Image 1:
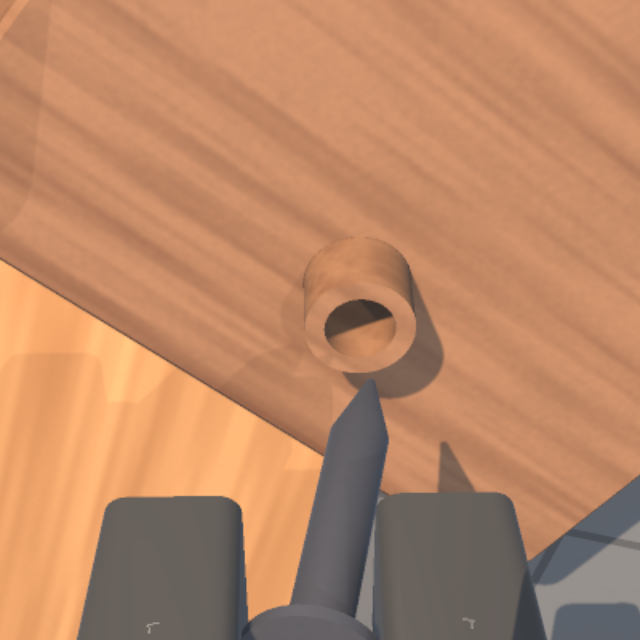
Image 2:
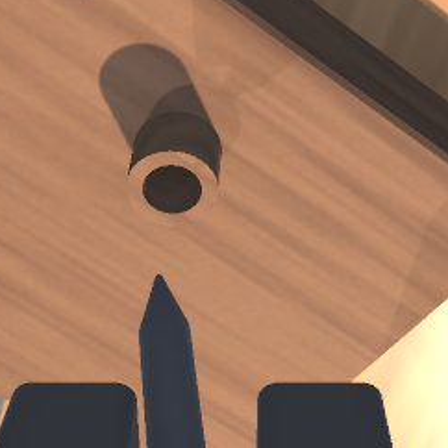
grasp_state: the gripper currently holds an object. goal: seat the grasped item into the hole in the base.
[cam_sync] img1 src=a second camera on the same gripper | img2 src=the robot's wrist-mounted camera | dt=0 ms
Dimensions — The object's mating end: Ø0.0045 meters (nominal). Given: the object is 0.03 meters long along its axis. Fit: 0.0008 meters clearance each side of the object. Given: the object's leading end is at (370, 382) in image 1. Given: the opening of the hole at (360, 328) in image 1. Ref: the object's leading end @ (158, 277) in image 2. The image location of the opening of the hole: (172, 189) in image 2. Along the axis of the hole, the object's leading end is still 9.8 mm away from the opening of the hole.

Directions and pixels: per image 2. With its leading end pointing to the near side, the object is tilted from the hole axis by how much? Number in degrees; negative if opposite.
-2
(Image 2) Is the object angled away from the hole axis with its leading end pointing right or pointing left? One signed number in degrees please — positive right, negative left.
-10
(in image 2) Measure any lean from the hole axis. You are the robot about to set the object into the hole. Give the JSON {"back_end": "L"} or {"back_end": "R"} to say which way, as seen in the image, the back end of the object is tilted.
{"back_end": "R"}
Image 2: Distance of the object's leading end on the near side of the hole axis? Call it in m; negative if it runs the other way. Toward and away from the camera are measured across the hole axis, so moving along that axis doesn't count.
-0.0022
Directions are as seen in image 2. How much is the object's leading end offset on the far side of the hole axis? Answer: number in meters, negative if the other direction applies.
+0.0022
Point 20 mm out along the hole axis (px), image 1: (370, 491)
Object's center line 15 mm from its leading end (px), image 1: (343, 513)
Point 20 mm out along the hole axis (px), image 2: (150, 345)
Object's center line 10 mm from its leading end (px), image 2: (167, 361)
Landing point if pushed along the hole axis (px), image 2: (168, 207)
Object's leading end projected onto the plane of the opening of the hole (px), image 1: (365, 307)
